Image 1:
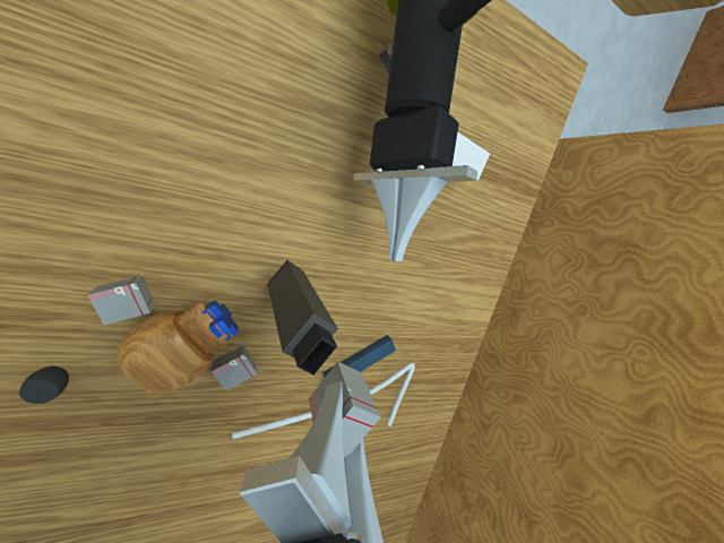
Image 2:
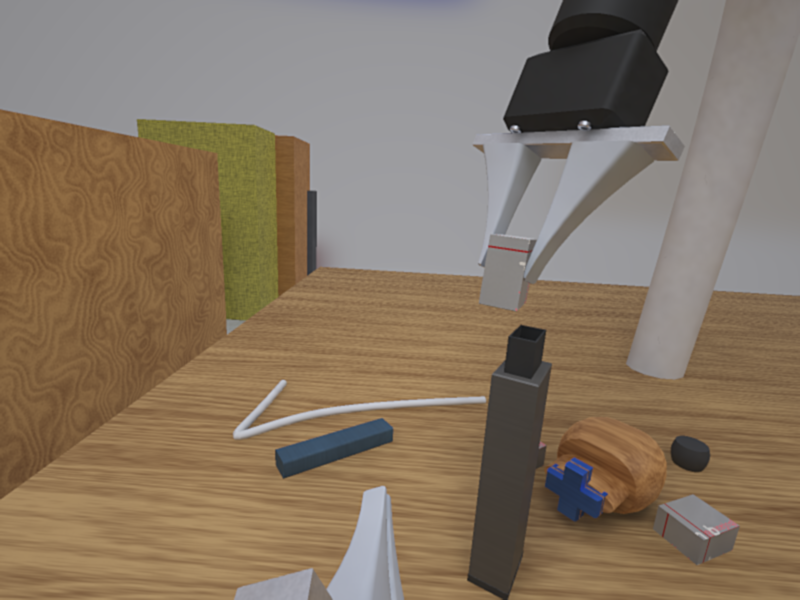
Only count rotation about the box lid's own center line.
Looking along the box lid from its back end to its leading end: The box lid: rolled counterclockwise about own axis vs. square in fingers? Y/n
Yes
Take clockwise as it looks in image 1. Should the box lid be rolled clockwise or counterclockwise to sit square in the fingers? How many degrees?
32° clockwise
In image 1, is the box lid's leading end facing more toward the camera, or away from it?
Away
